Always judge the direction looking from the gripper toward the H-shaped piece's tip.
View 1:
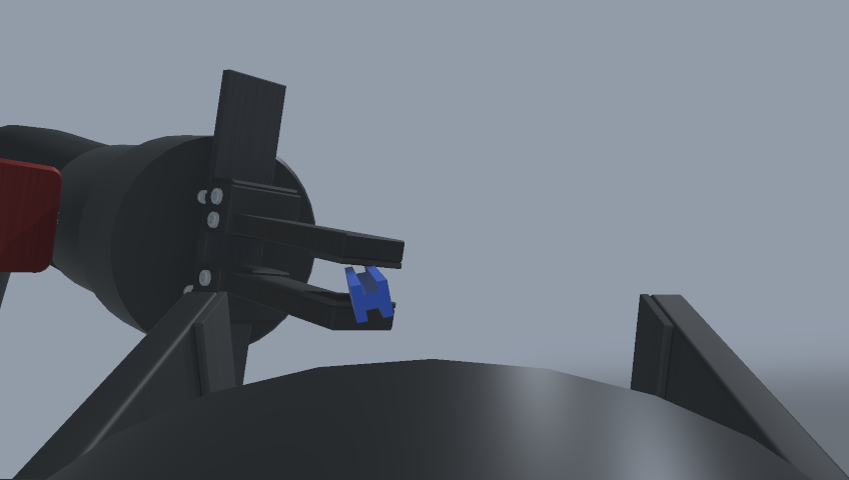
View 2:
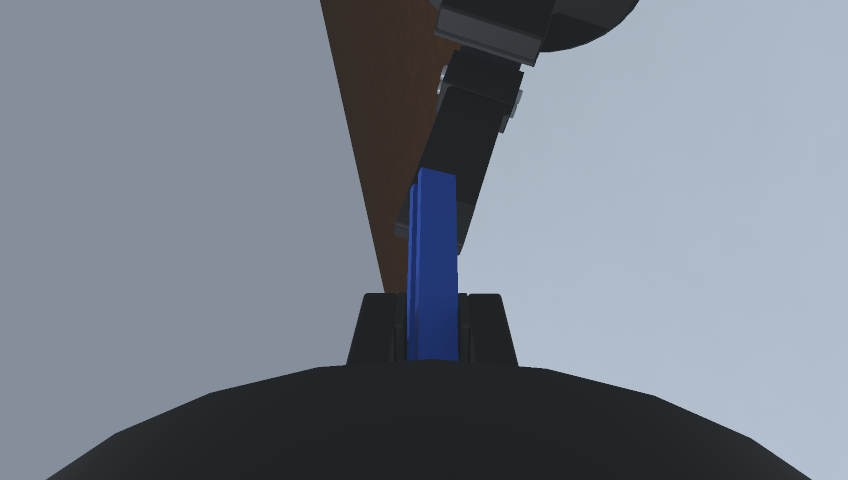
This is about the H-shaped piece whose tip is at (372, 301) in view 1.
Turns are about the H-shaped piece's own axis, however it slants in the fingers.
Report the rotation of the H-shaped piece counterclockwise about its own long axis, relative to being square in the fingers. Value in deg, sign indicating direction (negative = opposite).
-19
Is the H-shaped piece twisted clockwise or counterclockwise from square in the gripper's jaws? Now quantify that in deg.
19° clockwise
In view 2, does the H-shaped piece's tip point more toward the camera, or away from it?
away
